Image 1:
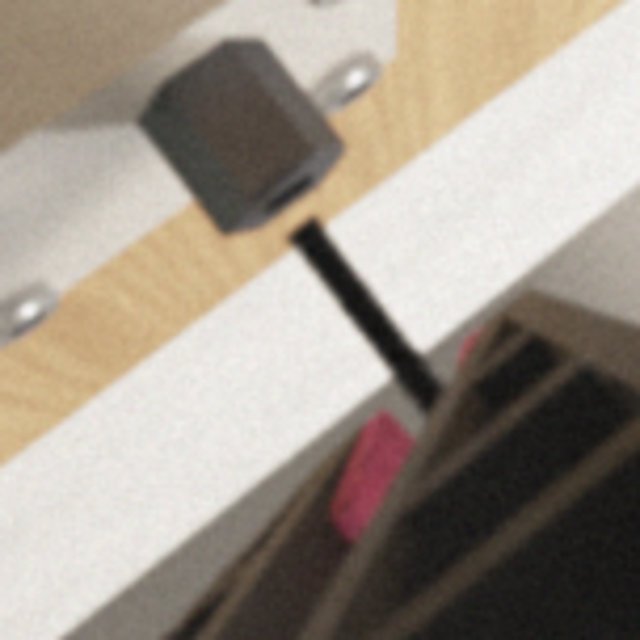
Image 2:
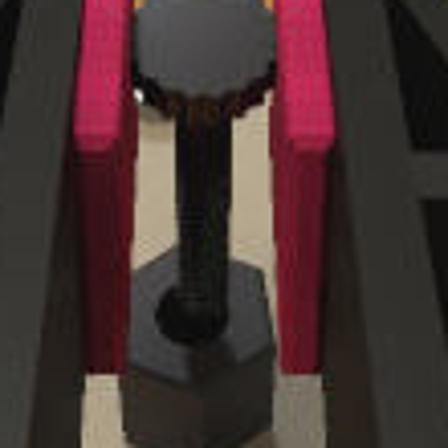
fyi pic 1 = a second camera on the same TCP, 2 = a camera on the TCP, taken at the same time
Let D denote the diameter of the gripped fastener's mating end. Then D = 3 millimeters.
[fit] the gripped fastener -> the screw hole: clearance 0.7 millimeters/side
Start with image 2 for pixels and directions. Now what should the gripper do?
Shift the gripped fastener 0.6 mm to the left. Then guide it straight in.
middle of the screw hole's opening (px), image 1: (288, 195)
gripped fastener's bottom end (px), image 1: (300, 226)
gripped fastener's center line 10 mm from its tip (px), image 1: (390, 343)
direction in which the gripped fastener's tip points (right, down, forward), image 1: [-0.62, -0.76, 0.17]
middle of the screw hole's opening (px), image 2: (192, 313)
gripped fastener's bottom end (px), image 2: (203, 296)
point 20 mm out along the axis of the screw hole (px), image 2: (190, 113)
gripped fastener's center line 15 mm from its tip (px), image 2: (203, 149)
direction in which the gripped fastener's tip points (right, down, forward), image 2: [0.00, 0.65, 0.76]
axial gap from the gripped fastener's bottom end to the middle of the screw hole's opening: 2.2 mm
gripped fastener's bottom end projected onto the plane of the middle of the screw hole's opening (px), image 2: (203, 315)
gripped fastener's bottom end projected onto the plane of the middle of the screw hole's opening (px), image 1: (281, 201)
